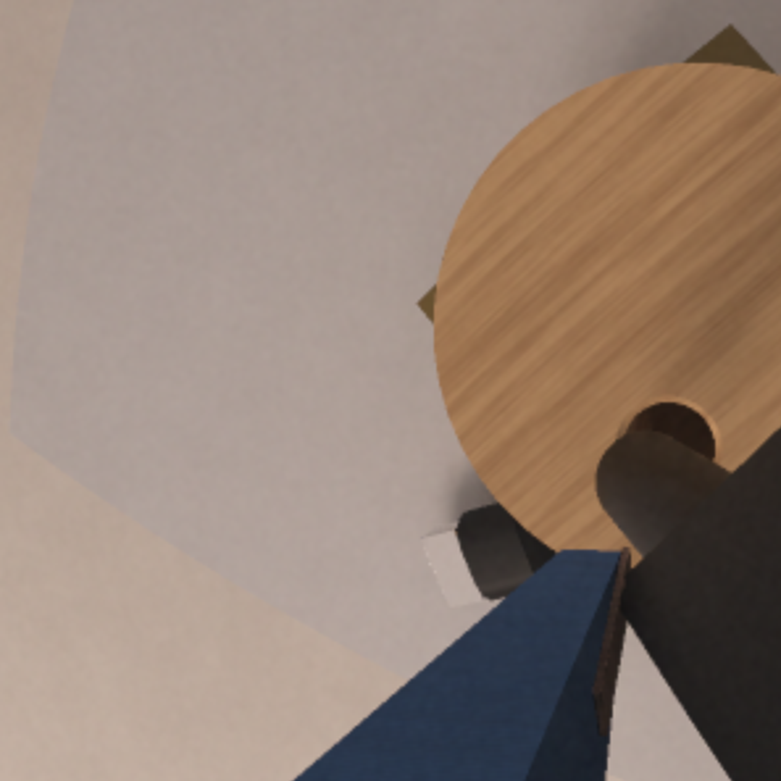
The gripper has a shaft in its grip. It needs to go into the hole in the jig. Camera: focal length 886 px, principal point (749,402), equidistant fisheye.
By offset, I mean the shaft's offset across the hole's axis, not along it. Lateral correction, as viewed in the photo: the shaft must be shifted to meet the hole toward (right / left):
Right

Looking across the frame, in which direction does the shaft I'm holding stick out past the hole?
To the left.

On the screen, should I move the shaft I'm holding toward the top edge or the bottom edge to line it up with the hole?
top

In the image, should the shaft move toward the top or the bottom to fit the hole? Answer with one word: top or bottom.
top

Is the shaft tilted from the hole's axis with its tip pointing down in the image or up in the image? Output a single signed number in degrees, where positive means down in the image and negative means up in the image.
0

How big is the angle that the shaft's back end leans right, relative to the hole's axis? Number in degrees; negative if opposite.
20

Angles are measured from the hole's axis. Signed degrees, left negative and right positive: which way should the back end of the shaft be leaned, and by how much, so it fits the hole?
-20°
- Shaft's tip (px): (645,480)
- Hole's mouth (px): (668,449)
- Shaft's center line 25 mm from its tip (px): (684,514)
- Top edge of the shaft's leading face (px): (644,430)
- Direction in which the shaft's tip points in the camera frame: [-0.34, -0.11, 0.93]

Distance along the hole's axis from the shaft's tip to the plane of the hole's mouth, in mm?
Hard to tell from nearly end-on: about 9 to 27 mm. A side view would settle it.
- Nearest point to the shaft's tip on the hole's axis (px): (660,465)
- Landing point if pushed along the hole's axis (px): (654,462)
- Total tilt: 20 degrees
